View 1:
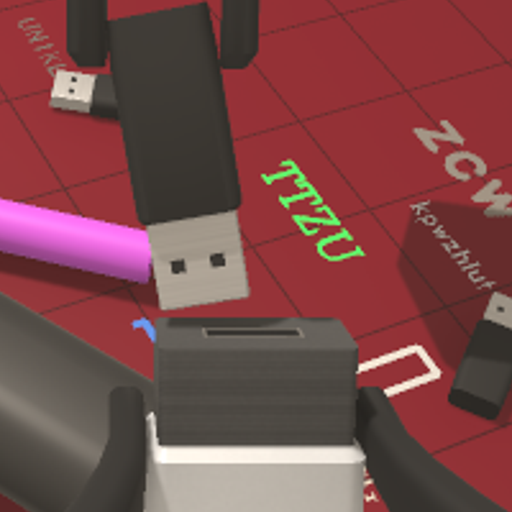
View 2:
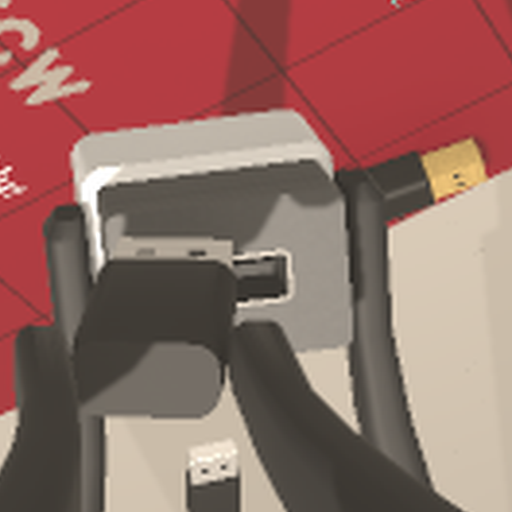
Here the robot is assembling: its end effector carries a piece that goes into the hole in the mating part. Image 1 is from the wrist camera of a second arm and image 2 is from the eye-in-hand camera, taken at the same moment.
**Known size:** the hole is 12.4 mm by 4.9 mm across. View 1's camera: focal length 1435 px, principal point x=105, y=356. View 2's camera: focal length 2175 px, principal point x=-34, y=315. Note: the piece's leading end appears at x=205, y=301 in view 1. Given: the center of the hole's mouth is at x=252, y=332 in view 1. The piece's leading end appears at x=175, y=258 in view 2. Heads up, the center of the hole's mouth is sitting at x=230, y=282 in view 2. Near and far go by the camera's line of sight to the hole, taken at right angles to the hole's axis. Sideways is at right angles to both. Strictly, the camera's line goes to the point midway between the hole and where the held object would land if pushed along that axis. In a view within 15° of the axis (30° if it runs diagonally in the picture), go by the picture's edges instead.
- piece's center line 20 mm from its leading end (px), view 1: x=180, y=155
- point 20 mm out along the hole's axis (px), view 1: x=256, y=182
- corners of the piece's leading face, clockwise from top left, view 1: x=163, y=305, x=249, y=291, x=249, y=297, x=161, y=311
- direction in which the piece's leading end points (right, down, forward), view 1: [0.18, 0.96, 0.22]
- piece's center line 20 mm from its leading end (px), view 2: x=160, y=315
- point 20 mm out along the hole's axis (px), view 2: x=258, y=342
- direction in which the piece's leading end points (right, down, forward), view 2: [0.16, -0.30, 0.94]
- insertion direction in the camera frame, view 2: [-0.02, -0.31, 0.95]
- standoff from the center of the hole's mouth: 3 mm
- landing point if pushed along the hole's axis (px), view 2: x=171, y=249
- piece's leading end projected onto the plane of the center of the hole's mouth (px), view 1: x=205, y=325
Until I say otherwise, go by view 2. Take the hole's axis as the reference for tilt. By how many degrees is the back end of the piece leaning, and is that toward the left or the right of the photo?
10°, toward the left.
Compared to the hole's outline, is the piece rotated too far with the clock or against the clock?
with
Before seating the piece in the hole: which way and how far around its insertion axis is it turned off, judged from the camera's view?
clockwise 6°
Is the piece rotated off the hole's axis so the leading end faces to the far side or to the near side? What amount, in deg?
5° to the far side
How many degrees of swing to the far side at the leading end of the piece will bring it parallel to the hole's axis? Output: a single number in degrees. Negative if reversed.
-5
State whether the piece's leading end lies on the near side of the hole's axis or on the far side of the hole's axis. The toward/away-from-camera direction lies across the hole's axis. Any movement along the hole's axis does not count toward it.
near side
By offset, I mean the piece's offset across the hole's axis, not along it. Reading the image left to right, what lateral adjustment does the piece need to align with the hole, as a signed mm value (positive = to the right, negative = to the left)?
+4 mm
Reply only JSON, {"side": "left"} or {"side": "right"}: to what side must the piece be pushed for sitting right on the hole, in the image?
{"side": "right"}
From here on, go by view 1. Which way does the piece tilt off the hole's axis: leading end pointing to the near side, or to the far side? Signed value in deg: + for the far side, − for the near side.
-1
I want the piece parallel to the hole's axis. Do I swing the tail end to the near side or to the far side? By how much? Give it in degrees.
1° to the near side
